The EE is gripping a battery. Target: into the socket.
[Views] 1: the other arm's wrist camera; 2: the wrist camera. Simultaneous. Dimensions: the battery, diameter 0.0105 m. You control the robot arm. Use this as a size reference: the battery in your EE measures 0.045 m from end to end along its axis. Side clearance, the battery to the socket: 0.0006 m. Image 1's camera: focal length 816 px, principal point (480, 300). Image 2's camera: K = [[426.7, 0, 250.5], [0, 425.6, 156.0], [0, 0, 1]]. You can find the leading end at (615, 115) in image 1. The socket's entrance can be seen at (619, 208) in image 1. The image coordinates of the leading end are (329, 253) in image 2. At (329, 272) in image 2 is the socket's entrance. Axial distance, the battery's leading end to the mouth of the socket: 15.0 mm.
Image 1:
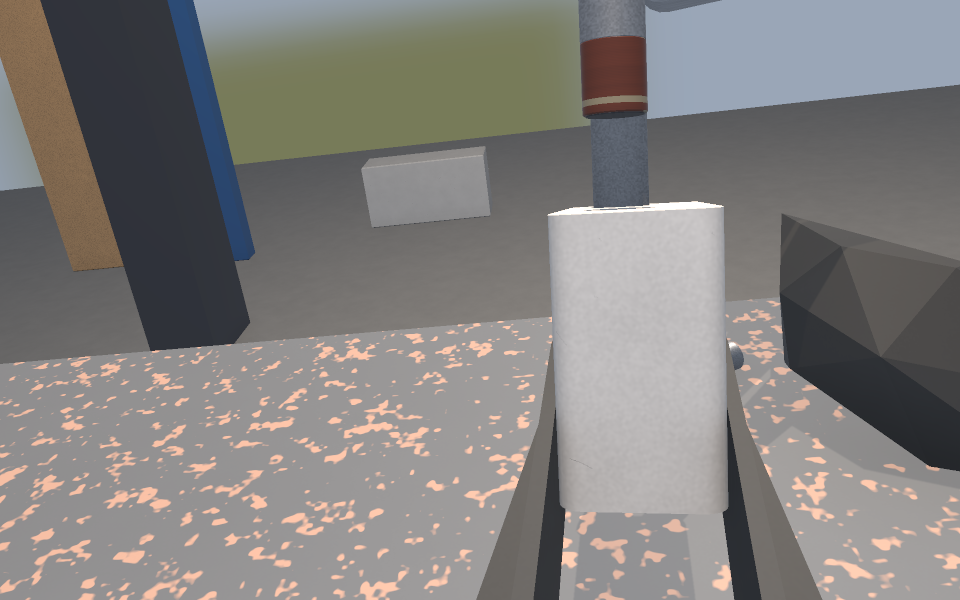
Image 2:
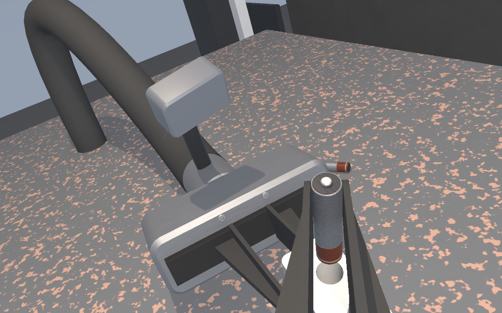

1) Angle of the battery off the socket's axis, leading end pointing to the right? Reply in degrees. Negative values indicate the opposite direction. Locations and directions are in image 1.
0

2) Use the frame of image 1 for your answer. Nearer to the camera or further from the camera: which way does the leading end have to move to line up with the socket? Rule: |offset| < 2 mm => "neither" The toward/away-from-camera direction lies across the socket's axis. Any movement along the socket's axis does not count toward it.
neither
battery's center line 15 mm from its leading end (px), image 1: (612, 20)
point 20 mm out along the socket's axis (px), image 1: (615, 84)
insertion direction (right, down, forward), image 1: [0.05, 0.99, 0.12]
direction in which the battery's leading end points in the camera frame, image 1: [0.05, 0.99, 0.12]
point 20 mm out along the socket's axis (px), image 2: (328, 246)
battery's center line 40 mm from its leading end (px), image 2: (326, 190)
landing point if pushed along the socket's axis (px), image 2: (330, 271)
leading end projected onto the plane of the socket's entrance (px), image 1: (617, 208)

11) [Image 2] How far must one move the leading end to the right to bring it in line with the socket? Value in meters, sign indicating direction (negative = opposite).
0.000
